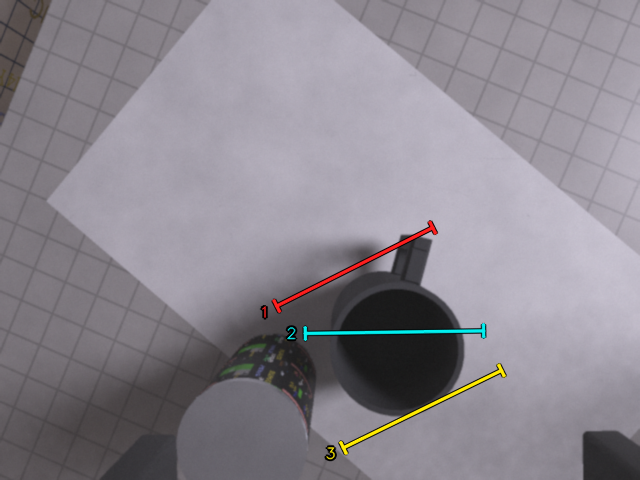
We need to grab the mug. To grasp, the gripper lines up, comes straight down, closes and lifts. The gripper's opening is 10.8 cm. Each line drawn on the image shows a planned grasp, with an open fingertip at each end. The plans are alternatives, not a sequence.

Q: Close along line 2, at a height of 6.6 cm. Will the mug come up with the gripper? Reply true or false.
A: true

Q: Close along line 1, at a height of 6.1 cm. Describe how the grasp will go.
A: It's held firmly, and lifts cleanly.

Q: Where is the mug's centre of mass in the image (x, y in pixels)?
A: [390, 322]
